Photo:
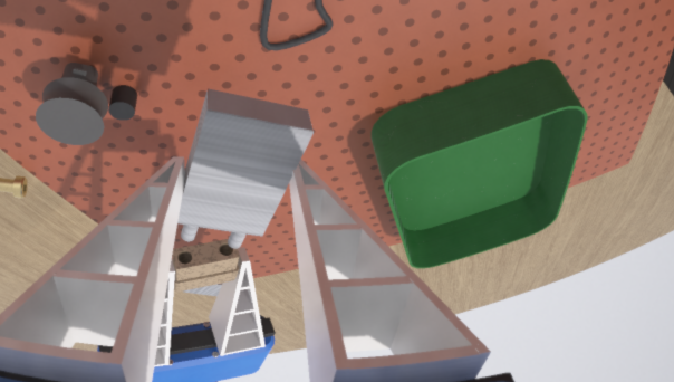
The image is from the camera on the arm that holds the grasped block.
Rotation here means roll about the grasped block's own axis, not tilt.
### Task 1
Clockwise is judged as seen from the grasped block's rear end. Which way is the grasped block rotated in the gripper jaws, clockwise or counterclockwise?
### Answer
Counterclockwise

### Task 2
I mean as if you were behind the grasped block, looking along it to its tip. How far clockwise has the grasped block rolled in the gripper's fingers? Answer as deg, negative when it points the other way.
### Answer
-3
